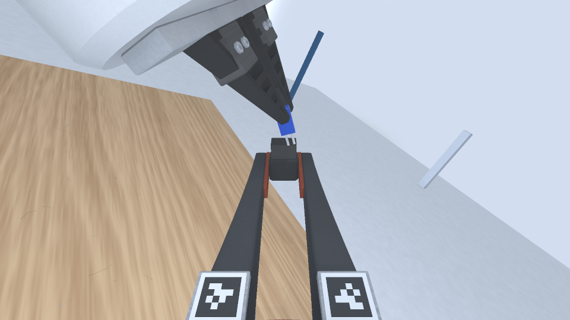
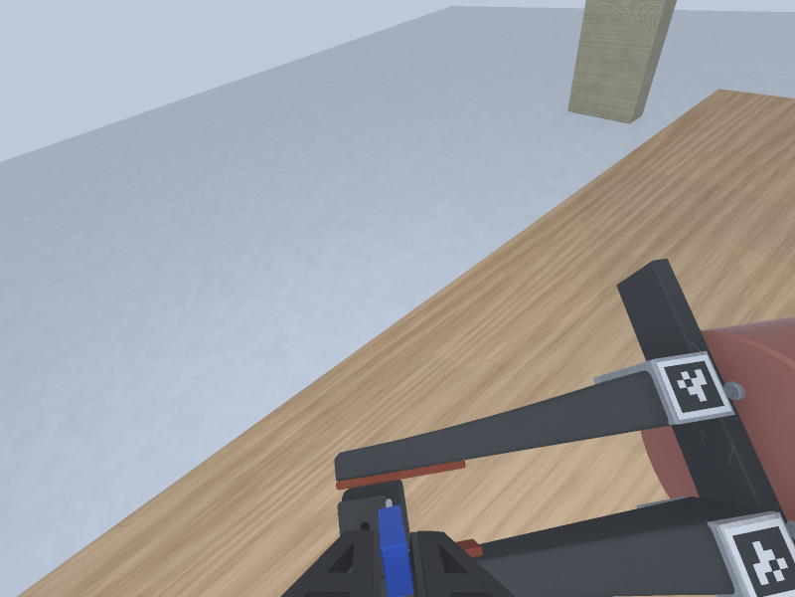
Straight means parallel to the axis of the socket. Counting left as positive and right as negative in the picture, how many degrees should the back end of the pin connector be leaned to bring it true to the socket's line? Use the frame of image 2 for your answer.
10°

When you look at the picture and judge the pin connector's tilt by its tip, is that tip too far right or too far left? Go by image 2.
The tip is too far left.

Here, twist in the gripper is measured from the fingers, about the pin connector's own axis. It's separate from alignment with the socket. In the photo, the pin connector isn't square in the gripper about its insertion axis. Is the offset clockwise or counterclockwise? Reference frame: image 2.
Counterclockwise

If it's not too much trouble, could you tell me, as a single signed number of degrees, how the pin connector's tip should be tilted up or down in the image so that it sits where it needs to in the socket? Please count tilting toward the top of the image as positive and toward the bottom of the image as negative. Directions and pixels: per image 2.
-13°

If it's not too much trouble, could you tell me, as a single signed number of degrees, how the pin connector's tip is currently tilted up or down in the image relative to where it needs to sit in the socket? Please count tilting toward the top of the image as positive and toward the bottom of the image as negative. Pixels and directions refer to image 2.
+13°

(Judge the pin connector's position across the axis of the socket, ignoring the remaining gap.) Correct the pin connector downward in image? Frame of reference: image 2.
Yes

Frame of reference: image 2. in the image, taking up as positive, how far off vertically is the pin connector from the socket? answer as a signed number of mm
+5.4 mm

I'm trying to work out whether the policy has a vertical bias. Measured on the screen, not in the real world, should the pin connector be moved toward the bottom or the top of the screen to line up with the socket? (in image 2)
Bottom

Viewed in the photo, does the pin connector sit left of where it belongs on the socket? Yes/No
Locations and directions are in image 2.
No

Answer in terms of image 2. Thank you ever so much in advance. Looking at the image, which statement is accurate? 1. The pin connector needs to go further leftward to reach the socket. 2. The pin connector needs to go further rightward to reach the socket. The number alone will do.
1

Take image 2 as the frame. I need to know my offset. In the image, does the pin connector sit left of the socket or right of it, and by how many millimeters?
Right of it, 5.5 mm
